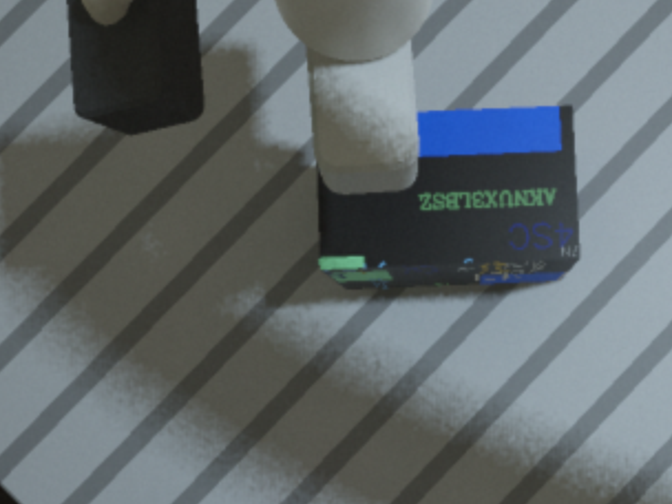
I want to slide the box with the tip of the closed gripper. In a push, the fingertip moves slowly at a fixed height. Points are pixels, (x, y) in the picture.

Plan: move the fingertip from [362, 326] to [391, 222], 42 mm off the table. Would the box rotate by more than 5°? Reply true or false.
true

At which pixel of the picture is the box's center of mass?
[449, 205]

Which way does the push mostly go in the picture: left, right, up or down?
up
